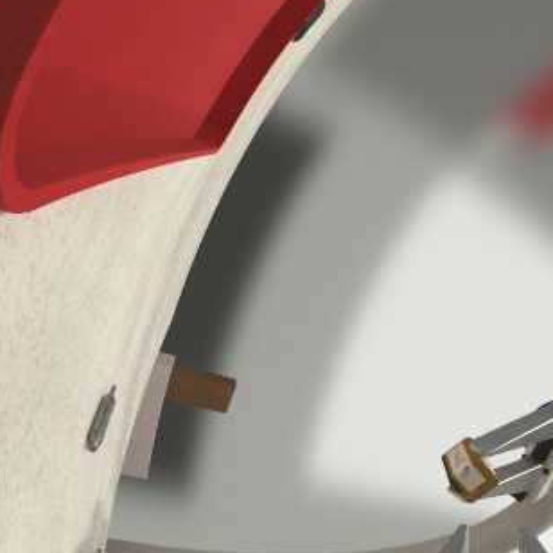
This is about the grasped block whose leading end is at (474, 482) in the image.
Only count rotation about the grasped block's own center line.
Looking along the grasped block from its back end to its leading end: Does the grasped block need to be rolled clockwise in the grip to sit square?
Yes

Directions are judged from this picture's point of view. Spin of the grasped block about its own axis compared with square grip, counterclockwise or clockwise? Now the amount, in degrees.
29° clockwise
